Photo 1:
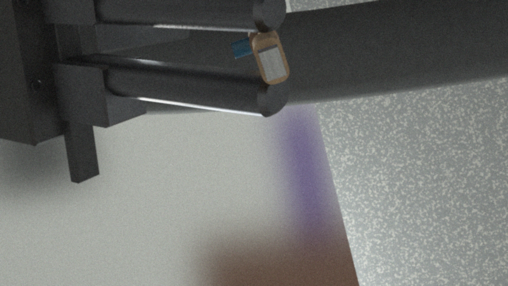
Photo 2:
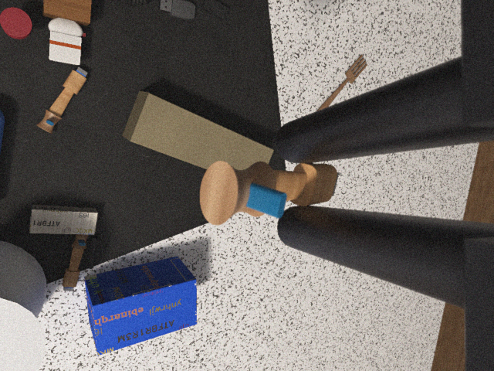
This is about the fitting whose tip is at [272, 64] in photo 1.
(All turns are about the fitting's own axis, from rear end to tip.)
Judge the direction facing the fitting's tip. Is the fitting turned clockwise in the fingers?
No
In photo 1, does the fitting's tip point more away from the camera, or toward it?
Toward
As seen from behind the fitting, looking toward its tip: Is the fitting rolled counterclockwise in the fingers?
No
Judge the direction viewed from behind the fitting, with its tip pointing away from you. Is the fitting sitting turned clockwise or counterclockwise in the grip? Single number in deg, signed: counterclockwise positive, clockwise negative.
-16
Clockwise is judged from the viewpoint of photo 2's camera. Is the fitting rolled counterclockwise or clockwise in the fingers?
Clockwise
